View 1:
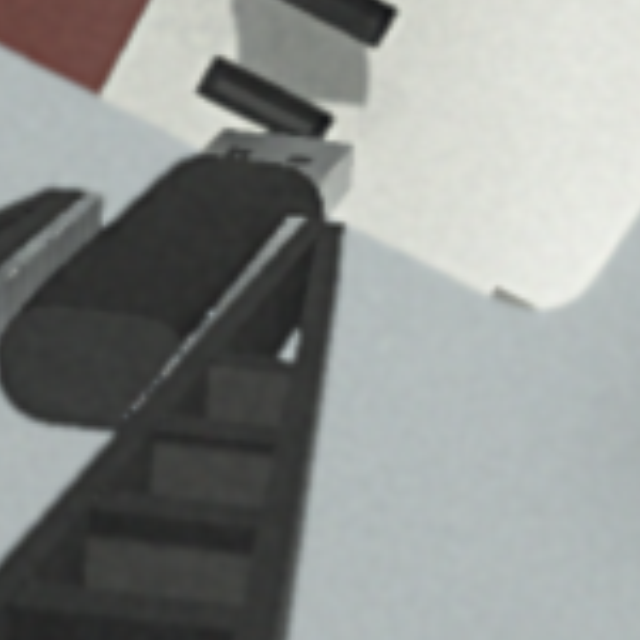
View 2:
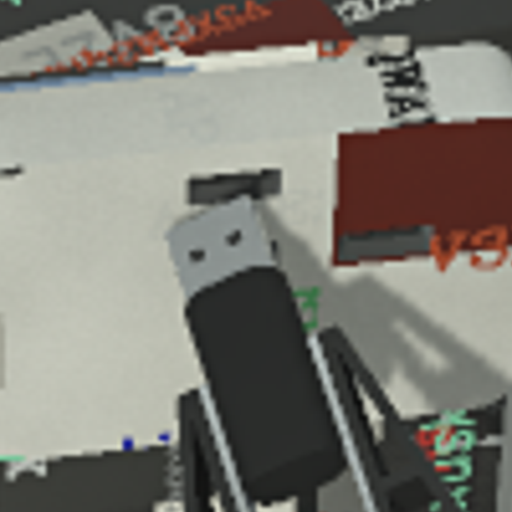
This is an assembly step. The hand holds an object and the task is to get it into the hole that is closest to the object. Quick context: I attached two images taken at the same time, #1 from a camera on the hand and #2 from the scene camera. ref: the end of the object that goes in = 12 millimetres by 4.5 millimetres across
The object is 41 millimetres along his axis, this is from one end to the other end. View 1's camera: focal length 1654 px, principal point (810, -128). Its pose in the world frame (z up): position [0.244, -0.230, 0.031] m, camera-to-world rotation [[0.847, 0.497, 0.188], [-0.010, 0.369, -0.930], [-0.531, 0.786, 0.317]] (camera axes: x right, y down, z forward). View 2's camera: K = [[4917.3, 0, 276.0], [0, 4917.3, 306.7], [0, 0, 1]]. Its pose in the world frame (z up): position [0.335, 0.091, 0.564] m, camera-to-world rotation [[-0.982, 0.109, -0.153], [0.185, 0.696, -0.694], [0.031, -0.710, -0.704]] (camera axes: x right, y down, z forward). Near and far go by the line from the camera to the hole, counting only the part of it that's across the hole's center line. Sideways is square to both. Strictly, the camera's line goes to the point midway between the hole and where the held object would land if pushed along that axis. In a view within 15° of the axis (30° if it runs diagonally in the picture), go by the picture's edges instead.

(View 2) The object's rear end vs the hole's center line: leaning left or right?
Right

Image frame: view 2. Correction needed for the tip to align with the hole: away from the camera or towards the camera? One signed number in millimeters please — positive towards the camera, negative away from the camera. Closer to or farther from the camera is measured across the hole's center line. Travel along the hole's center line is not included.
-0.9

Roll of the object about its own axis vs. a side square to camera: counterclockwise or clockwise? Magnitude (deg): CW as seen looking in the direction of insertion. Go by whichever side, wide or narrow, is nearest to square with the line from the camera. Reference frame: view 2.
10 deg counterclockwise

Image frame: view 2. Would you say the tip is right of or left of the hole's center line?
Left

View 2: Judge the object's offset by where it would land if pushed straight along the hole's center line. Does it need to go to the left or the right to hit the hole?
right

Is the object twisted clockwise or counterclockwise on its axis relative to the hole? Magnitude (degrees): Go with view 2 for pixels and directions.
25 deg counterclockwise

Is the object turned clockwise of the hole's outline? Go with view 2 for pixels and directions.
No.

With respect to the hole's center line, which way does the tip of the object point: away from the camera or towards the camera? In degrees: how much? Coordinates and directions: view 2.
11 deg towards

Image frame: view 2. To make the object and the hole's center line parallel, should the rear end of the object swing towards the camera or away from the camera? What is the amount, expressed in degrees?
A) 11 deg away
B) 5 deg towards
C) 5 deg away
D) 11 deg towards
D
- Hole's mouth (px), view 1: (265, 104)
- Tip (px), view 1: (287, 158)
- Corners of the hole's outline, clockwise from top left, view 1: (215, 52), (338, 116), (314, 156), (192, 93)
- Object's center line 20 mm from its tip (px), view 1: (208, 245)
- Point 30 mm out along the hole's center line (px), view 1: (141, 300)
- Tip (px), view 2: (210, 220)
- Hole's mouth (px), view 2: (234, 187)
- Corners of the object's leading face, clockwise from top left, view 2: (162, 231), (246, 193), (257, 209), (174, 247)
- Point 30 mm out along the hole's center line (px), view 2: (276, 348)
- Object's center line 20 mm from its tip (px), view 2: (252, 343)
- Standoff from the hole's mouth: 5.7 mm
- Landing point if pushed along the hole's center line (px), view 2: (202, 190)
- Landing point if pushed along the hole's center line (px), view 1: (306, 126)

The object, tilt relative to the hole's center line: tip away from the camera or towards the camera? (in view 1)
Away

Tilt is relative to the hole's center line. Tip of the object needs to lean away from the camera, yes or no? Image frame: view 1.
No

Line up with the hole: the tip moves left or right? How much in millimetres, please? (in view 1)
4.2 mm left

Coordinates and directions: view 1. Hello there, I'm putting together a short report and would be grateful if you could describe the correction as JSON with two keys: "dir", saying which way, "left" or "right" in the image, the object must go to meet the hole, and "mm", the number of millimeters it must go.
{"dir": "left", "mm": 4.2}
